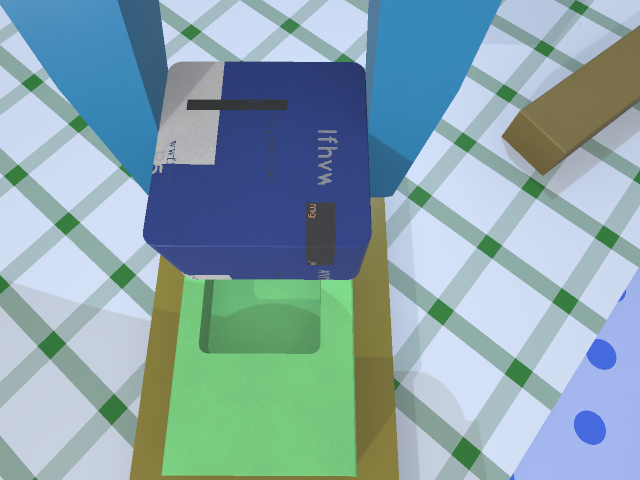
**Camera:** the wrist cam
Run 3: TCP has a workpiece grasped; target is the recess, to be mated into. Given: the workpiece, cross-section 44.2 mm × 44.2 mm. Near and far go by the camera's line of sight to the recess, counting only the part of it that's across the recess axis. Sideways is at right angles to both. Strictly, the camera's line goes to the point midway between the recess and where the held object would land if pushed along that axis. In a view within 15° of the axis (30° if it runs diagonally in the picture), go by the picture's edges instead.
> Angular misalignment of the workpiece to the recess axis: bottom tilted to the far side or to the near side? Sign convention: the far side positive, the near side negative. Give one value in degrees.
0
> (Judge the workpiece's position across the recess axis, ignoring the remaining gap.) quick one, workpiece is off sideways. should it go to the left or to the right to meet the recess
to the left
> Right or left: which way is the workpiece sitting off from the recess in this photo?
right
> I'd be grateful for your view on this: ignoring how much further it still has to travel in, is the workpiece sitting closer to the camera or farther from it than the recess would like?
farther
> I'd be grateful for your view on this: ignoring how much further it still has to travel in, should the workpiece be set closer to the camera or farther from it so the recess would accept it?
closer
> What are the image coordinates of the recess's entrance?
(262, 293)
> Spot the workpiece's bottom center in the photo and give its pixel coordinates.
(274, 198)
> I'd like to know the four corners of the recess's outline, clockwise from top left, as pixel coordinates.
(209, 237), (320, 238), (320, 353), (197, 353)
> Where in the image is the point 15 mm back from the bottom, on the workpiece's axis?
(268, 170)
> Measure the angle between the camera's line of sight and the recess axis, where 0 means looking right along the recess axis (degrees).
15
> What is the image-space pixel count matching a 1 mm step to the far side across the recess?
2.5
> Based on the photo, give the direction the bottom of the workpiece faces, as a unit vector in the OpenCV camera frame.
[0.00, 0.34, 0.94]
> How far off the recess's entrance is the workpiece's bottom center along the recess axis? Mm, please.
Can't tell exactly from nearly end-on: roughly 54 to 71 mm. A look from the side would help.
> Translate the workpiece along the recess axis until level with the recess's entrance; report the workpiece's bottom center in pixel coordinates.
(289, 262)
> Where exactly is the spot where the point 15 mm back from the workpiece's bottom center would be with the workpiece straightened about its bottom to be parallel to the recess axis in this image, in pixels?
(268, 170)
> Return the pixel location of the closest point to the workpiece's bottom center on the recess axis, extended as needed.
(232, 242)
